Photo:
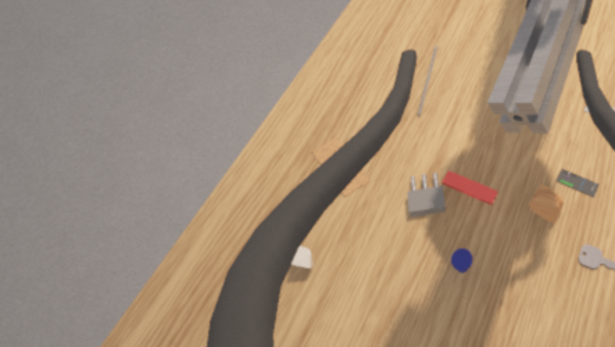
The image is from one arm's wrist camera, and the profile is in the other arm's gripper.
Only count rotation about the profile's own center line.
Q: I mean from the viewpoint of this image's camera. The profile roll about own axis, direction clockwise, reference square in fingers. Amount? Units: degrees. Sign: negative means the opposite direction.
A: -25
